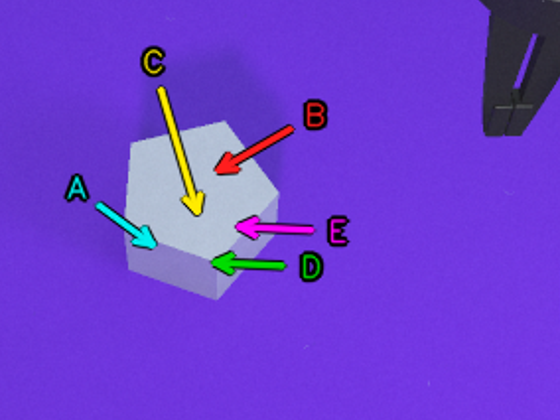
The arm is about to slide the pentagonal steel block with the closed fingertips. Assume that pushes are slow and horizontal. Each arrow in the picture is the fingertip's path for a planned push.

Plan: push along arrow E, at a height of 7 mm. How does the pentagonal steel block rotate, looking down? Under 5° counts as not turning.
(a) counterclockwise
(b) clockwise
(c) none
c
